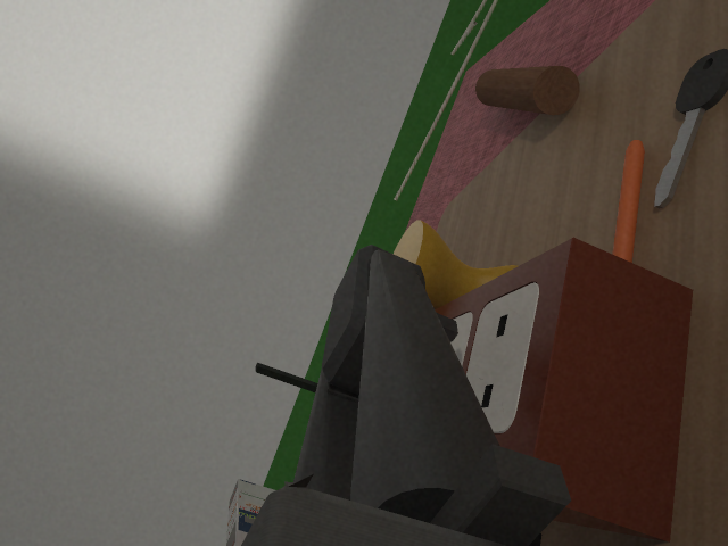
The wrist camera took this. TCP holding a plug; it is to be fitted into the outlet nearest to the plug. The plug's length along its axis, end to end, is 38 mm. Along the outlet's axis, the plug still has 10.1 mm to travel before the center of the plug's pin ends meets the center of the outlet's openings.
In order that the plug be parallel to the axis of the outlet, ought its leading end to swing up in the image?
Yes
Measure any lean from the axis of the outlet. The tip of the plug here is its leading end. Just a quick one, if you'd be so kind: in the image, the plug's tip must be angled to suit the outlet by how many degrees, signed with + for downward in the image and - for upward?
-2°
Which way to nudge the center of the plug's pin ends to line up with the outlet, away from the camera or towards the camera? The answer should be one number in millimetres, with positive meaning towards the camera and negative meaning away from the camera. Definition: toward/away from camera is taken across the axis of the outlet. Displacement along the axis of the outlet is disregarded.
+3.3
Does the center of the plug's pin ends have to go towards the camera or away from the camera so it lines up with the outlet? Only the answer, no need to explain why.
Towards
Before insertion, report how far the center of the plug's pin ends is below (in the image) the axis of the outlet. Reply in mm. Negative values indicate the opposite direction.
+2.2
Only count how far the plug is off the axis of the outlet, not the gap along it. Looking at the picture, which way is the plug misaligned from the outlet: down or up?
Down
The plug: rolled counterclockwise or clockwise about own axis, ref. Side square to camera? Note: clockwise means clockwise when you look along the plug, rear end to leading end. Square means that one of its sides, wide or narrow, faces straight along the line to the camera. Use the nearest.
Clockwise
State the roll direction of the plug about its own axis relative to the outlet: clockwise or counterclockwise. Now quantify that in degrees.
Counterclockwise, 39°
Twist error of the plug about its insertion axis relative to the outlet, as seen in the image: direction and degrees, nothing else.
counterclockwise 39°
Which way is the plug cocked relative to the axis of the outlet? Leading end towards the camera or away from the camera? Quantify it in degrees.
Towards, 1°
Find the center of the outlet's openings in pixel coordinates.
[494, 360]
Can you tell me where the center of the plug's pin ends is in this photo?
[458, 354]
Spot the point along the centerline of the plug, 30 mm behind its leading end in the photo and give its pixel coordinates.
[367, 315]
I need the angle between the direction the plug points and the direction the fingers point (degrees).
92°
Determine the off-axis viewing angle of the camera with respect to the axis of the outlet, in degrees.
65°
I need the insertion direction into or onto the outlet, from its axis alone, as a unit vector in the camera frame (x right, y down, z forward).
[0.91, 0.36, 0.19]
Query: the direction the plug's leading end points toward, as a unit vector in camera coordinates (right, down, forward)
[0.90, 0.39, 0.18]
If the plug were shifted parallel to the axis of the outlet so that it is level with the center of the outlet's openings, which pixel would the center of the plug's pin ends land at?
[487, 365]
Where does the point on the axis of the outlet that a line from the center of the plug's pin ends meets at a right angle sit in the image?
[464, 348]
